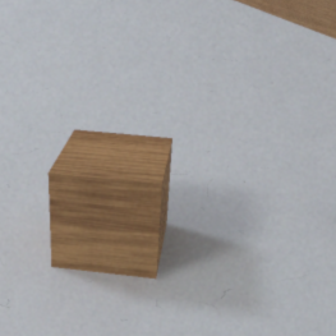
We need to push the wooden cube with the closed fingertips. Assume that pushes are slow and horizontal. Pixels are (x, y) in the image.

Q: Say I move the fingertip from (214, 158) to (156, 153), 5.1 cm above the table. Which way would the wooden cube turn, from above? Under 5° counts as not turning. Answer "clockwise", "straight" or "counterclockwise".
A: counterclockwise
